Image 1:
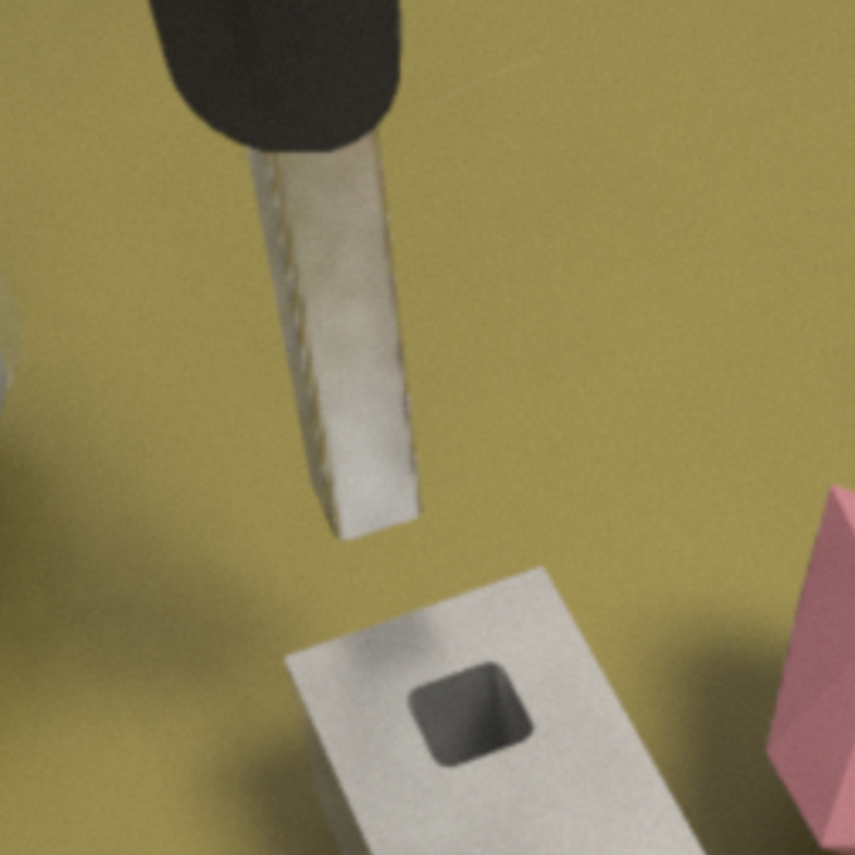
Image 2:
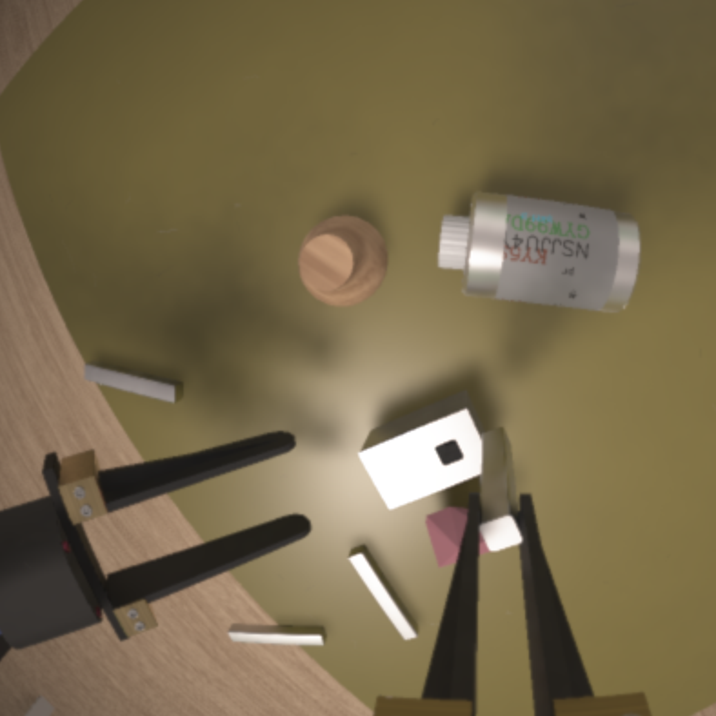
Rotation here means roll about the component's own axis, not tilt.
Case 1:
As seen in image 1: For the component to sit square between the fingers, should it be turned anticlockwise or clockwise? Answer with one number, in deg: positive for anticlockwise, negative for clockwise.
-22
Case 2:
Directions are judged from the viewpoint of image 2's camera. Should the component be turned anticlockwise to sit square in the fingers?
No
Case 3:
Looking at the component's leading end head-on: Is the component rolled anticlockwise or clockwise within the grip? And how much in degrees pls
22 degrees clockwise
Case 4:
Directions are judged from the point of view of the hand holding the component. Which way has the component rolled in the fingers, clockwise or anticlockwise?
Anticlockwise
